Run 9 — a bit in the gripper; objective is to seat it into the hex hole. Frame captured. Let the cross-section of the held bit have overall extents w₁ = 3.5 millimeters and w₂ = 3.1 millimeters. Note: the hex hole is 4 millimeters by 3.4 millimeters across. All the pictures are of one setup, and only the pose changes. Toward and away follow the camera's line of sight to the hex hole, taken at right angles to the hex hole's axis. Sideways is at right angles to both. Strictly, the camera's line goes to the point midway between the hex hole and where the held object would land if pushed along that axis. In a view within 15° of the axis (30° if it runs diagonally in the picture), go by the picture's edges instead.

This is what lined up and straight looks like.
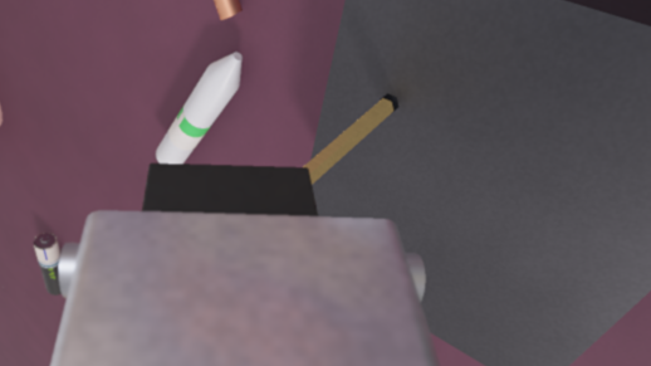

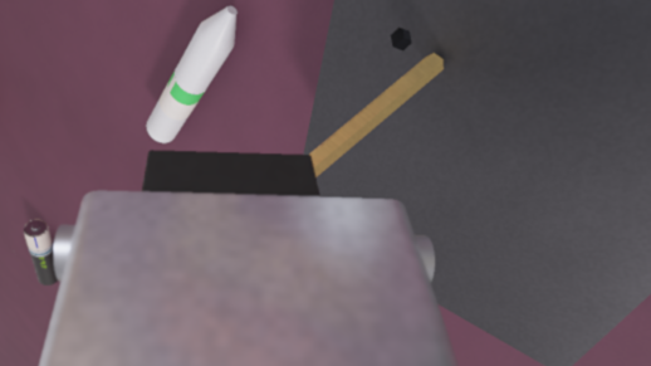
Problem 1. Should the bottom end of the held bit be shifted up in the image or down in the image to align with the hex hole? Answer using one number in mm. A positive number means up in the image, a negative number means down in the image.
6.5
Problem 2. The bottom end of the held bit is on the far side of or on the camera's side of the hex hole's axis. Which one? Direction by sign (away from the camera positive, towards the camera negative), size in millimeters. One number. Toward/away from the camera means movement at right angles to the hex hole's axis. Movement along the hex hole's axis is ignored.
-2.6
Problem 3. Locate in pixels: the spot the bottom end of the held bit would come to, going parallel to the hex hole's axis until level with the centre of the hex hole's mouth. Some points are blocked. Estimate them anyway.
[437, 60]

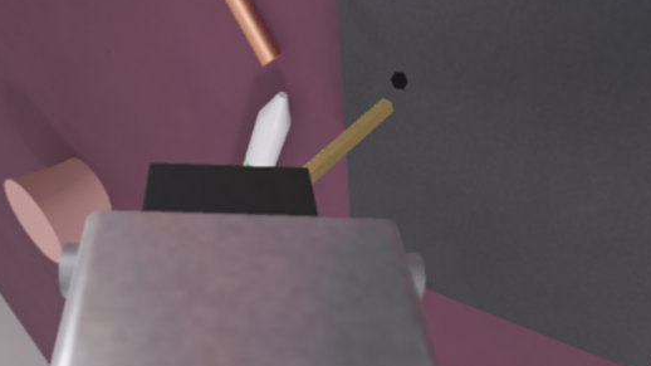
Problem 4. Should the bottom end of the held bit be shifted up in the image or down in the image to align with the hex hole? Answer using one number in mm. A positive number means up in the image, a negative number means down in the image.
2.5
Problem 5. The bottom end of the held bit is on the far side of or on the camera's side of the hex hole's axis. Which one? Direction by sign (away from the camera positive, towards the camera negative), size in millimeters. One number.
-1.5
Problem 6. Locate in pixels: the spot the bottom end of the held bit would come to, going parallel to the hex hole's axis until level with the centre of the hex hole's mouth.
[412, 87]

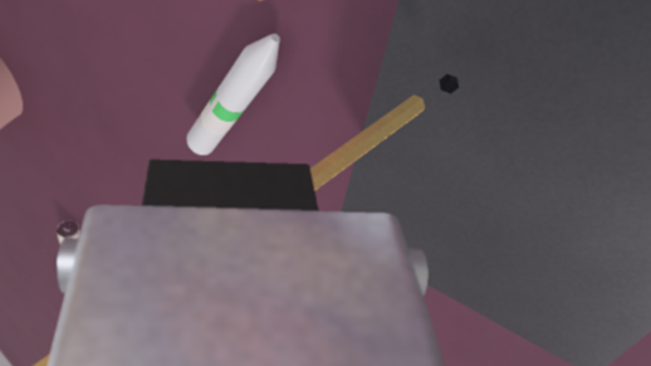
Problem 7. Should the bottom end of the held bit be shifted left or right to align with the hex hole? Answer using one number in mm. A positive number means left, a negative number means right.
-1.6
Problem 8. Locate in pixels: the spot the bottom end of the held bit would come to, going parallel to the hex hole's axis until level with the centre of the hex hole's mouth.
[440, 80]

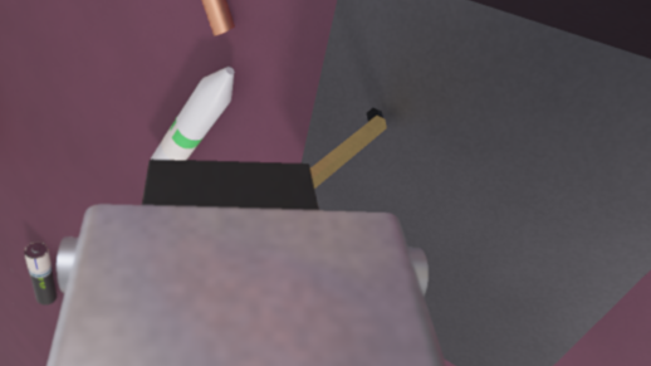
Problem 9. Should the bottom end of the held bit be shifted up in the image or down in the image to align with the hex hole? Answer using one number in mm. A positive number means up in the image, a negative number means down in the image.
1.6
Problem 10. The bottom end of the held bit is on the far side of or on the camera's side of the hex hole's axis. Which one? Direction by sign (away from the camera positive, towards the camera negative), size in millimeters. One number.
-1.3
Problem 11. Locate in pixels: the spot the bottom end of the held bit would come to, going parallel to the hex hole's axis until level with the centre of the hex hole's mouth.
[384, 119]

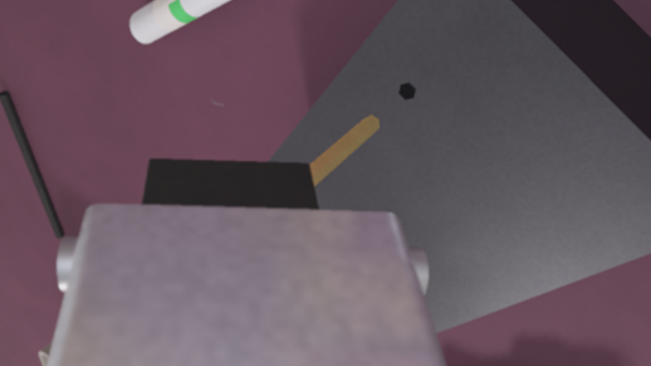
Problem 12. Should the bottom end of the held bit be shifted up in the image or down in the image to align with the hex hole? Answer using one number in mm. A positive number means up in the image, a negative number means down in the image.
0.1
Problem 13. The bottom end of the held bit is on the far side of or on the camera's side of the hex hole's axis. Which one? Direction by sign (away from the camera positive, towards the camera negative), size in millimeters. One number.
0.1
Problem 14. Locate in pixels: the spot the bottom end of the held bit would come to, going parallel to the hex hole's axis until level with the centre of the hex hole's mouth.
[407, 91]

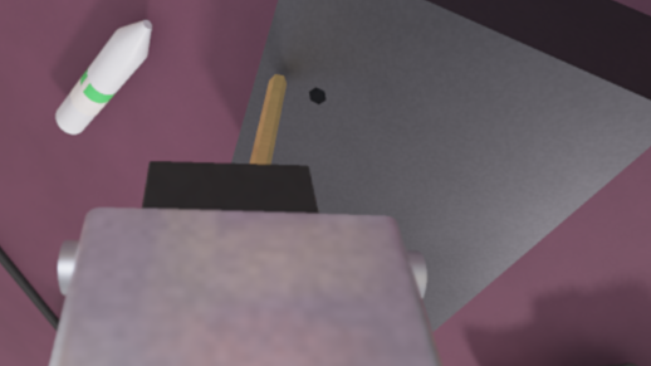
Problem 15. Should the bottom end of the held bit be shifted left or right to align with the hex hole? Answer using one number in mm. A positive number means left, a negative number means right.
-8.1
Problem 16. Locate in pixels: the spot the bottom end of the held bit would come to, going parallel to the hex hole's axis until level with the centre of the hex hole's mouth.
[281, 77]
